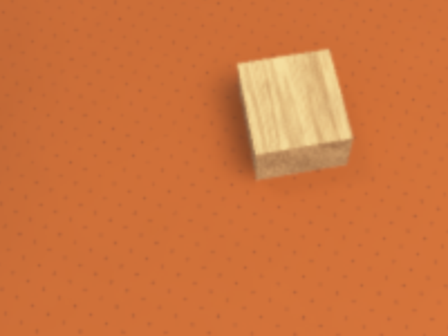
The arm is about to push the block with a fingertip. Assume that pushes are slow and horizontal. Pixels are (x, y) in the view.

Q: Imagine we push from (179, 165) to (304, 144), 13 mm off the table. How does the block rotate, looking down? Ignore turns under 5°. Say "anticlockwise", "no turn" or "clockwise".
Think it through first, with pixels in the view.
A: In the view, it goes mostly right.
The center of mass is at (292, 114).
The push's line passes below the center of mass.
Pushing right, below the center of mass, turns it counterclockwise.
Answer: anticlockwise
